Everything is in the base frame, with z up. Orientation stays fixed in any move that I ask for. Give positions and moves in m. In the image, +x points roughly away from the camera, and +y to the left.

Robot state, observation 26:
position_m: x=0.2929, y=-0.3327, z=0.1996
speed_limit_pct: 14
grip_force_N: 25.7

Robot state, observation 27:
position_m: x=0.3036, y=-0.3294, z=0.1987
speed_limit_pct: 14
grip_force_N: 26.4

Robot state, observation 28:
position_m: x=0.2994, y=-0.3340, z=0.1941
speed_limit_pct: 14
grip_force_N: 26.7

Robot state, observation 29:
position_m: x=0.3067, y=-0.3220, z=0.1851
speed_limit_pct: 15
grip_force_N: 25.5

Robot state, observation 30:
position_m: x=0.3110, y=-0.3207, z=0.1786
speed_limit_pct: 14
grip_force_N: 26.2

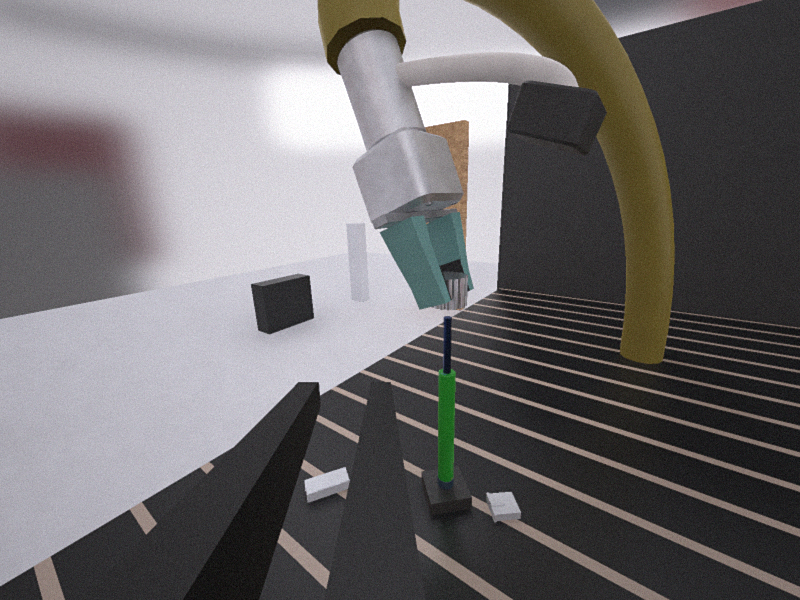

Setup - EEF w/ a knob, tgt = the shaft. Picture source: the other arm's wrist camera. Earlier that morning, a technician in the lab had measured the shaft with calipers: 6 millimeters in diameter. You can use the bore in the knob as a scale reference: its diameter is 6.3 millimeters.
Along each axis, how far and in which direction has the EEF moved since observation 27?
x=0.0074, y=0.0087, z=-0.0201
